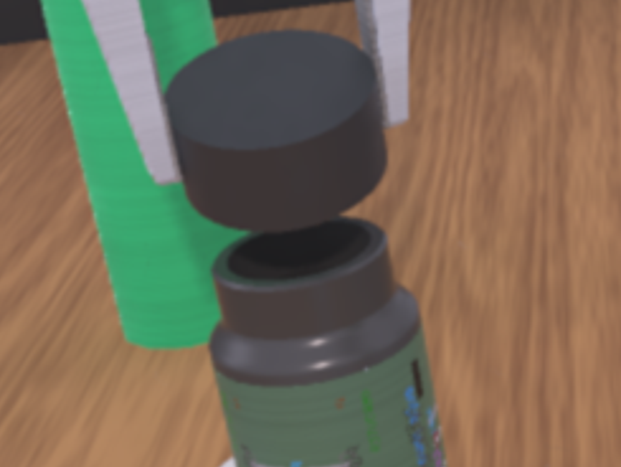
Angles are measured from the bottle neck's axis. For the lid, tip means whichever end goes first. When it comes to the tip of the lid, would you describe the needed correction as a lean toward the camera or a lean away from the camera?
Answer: Toward

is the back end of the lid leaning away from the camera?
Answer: no

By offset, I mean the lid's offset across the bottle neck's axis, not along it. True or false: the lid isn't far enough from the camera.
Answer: True
